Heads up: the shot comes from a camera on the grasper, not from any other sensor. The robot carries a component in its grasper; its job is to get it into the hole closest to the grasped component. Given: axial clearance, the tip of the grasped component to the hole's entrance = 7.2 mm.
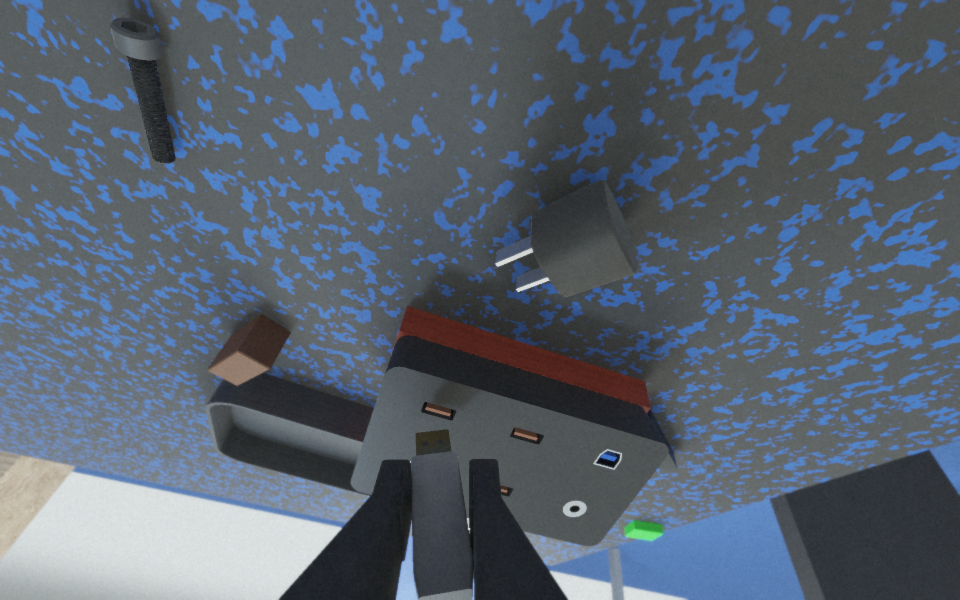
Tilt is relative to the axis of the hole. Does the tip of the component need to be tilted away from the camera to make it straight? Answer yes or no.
yes

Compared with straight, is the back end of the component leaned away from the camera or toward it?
Away from the camera

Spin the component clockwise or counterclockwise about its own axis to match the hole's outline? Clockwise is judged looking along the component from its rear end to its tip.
Clockwise

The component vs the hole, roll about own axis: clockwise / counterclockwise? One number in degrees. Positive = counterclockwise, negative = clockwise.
20

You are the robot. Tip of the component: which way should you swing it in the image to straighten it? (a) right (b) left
a

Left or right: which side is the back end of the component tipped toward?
Right

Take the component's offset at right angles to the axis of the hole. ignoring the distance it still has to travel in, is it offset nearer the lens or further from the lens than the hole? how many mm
further from the lens, 4.9 mm
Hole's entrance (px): (438, 411)
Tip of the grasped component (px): (432, 434)
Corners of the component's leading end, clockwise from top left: (415, 432), (448, 428), (448, 437), (416, 441)
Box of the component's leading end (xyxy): [415, 428, 448, 441]
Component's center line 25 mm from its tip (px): (437, 497)
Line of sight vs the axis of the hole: 40°
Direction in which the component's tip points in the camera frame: [-0.15, -0.48, 0.86]
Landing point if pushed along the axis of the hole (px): (433, 421)
